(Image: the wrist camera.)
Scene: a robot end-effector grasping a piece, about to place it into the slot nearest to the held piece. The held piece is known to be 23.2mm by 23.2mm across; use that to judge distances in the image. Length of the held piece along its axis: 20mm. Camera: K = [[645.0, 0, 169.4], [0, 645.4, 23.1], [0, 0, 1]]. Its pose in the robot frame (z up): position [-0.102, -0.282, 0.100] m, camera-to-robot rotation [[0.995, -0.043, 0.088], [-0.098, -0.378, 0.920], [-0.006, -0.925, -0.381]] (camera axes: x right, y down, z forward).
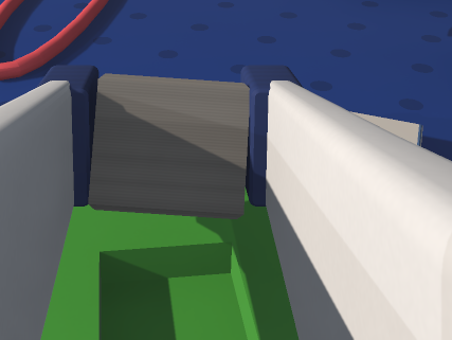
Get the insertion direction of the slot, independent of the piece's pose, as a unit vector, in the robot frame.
[0.00, 0.00, -1.00]
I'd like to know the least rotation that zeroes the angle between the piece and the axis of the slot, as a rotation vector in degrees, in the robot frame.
[28, -7, 0]
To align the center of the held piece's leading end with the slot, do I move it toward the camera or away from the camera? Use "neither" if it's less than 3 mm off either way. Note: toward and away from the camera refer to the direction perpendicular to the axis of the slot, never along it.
toward
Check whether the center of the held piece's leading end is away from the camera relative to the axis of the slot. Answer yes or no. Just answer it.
yes
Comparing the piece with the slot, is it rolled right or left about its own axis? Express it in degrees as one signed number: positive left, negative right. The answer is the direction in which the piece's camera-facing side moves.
+6
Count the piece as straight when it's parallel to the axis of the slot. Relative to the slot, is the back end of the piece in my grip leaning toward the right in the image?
Yes
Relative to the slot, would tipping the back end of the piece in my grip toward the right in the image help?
No
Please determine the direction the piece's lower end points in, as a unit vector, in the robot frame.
[-0.12, -0.47, -0.87]
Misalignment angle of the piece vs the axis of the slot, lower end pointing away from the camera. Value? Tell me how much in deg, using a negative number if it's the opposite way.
-29
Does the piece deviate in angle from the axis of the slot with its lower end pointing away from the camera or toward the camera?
toward
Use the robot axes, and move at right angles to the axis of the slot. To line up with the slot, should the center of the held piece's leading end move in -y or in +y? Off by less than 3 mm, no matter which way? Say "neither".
-y
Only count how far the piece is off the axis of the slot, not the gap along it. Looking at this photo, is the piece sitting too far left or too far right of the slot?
It's sitting too far left.
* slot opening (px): (173, 298)
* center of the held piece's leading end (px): (164, 202)
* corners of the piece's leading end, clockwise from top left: (106, 189), (222, 197), (236, 219), (94, 209)
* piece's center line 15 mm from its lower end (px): (171, 112)
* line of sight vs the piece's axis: 81°
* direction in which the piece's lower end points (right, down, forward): [-0.07, 0.99, -0.11]
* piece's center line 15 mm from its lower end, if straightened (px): (164, 124)
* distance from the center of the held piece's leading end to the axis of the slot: 6.5 mm
